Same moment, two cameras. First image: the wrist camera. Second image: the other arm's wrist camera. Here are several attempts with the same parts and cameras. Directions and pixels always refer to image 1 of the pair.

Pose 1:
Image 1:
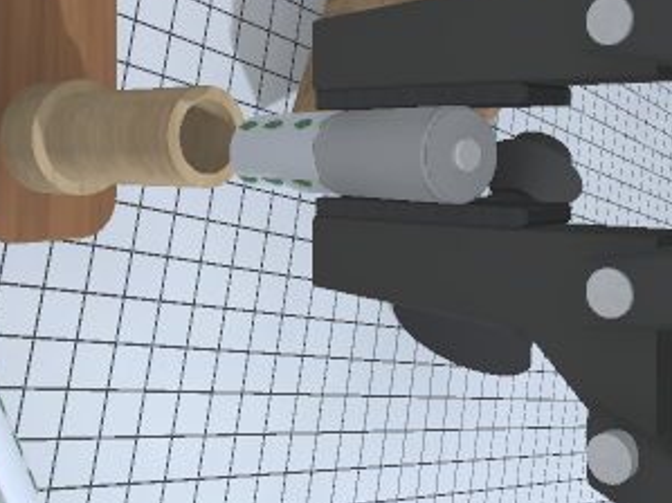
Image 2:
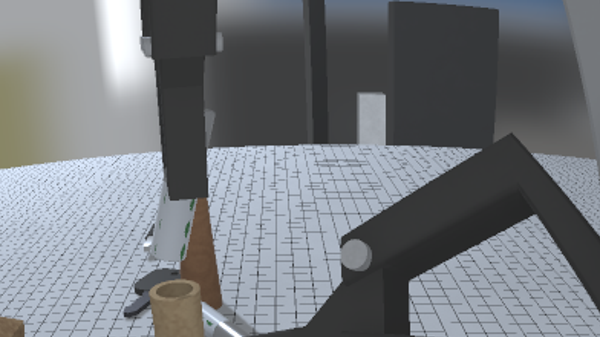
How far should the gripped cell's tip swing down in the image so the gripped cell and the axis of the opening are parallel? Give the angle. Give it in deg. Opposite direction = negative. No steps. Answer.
0
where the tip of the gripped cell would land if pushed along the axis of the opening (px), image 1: x=213, y=151
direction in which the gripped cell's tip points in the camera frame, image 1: [-0.59, 0.00, 0.80]

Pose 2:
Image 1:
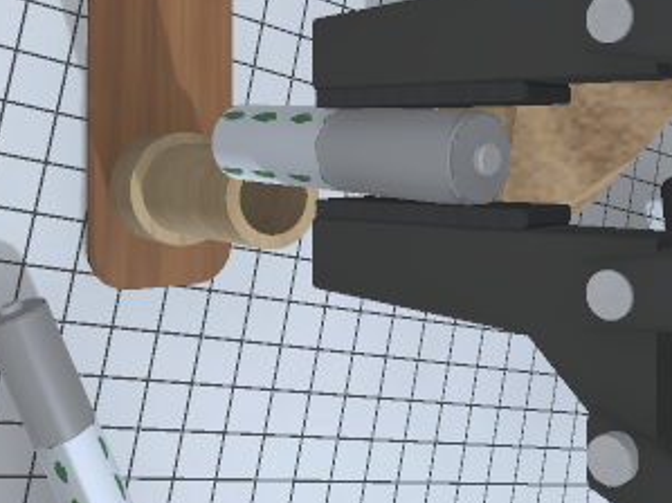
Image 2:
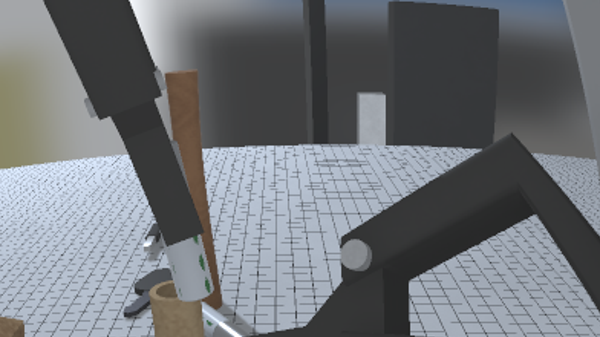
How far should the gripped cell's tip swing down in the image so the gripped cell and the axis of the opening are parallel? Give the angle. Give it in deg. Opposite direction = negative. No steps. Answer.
2
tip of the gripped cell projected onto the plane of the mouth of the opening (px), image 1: x=237, y=141
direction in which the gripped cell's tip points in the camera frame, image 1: [-0.70, -0.04, 0.71]

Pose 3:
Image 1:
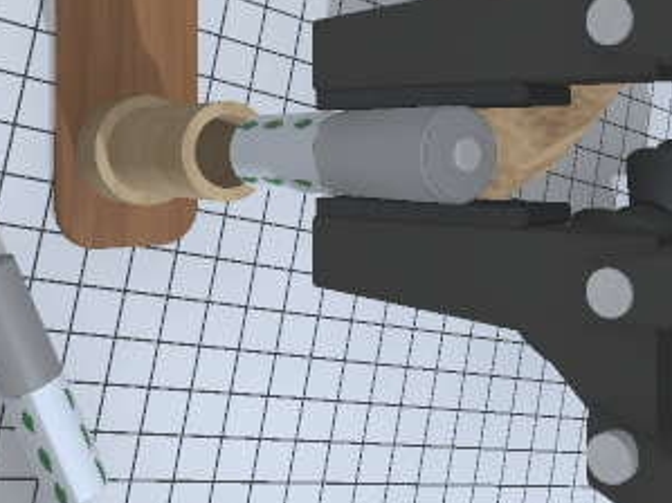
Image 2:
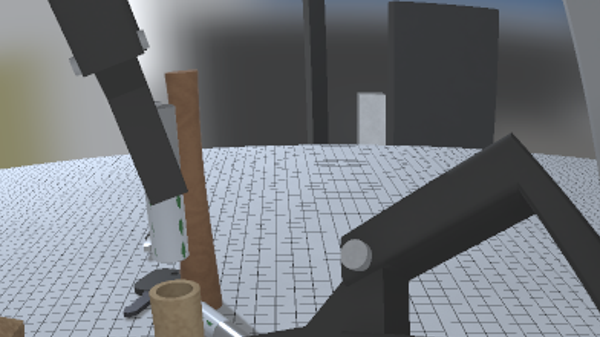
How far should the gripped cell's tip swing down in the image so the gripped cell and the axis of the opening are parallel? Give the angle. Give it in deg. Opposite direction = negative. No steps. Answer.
0
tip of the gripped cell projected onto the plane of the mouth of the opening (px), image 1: x=228, y=151
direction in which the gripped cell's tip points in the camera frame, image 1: [-0.59, 0.00, 0.80]
